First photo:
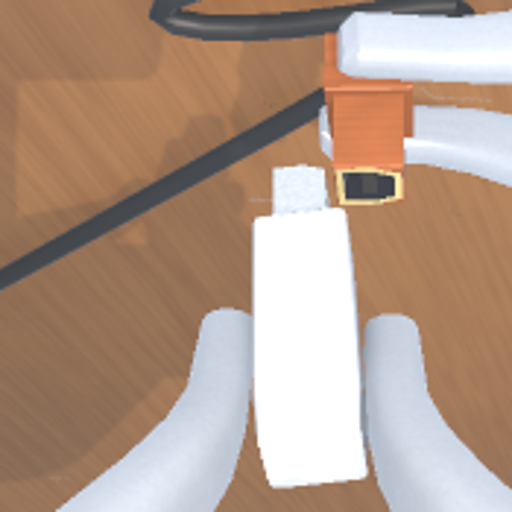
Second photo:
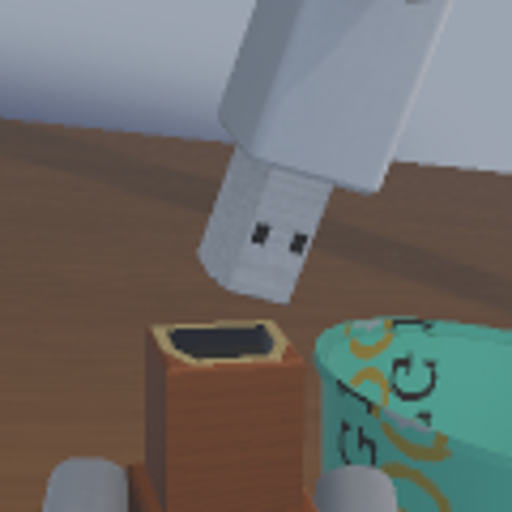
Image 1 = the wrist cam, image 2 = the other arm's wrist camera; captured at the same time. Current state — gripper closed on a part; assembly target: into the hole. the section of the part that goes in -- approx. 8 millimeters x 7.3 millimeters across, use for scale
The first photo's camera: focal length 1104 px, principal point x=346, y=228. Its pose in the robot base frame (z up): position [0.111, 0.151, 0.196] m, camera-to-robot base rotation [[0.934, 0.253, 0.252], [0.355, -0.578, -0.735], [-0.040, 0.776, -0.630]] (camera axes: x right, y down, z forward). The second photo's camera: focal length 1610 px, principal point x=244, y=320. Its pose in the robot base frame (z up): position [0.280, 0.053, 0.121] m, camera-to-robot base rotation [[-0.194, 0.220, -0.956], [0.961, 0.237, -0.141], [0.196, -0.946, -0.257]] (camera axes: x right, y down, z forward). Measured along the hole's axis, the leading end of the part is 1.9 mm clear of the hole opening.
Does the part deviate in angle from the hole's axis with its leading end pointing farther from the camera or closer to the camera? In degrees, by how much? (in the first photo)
farther, 18 deg
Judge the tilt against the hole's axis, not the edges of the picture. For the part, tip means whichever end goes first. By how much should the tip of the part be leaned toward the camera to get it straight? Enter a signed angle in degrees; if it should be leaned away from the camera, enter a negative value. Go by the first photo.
18°
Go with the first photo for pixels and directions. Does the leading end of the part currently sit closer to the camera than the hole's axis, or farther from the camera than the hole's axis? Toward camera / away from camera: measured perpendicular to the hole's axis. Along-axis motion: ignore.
closer
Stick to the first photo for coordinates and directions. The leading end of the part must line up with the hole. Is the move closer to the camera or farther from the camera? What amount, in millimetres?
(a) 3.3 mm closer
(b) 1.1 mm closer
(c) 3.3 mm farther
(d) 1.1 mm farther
c
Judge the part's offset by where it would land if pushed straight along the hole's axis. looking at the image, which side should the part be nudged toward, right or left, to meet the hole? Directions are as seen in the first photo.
right
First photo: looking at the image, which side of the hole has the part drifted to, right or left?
left
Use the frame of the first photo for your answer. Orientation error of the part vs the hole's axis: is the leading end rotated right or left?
left
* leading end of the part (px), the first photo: x=301, y=185
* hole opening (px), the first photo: x=369, y=186
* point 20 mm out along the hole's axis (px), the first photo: x=368, y=307
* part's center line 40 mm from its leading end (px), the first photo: x=311, y=401
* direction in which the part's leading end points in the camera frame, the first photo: [-0.06, -0.69, 0.72]
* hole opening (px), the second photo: x=223, y=342
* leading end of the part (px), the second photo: x=247, y=282
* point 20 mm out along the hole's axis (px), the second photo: x=226, y=99
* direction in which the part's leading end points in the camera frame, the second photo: [-0.33, 0.89, 0.32]
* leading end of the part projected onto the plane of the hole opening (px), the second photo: x=246, y=303
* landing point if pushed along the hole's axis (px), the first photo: x=302, y=173
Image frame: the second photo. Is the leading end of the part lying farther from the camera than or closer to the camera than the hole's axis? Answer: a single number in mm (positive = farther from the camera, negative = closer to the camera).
10.5
